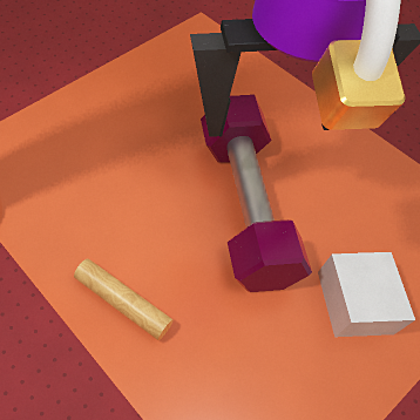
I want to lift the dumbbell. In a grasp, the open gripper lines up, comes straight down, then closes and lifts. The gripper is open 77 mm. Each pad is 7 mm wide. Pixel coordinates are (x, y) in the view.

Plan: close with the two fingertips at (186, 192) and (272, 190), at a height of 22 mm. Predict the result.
It's held firmly, and lifts cleanly.
